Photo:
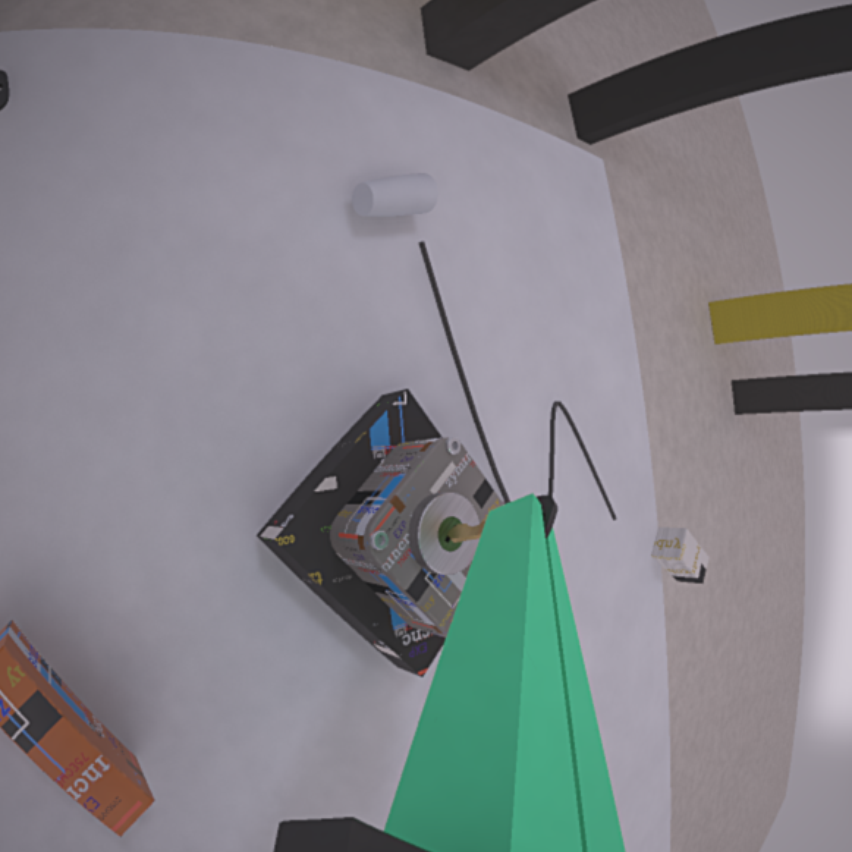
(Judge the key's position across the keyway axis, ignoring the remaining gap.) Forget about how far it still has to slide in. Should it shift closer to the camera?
No
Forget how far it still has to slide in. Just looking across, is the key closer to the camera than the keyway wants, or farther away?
closer
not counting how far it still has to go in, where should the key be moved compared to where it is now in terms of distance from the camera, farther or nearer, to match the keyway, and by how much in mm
farther, 1.2 mm
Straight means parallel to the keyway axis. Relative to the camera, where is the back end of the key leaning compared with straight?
Away from the camera
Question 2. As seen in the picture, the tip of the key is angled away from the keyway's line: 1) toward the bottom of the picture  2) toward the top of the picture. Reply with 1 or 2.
1
